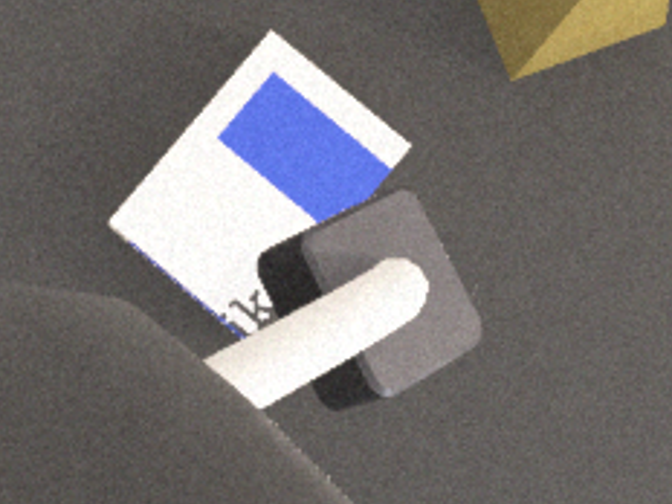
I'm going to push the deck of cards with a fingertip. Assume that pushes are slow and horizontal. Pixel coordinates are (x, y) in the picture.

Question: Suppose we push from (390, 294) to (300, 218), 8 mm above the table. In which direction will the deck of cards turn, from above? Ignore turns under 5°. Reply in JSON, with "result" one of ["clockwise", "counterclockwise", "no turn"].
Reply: {"result": "no turn"}
